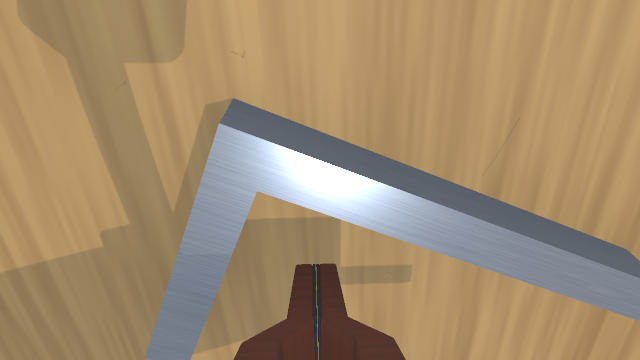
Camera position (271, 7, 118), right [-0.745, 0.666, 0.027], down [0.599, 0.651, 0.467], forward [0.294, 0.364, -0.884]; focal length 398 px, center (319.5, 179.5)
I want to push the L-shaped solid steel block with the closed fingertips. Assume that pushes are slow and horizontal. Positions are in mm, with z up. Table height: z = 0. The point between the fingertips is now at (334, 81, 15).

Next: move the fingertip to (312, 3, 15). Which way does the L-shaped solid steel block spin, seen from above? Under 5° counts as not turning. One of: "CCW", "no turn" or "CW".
CW
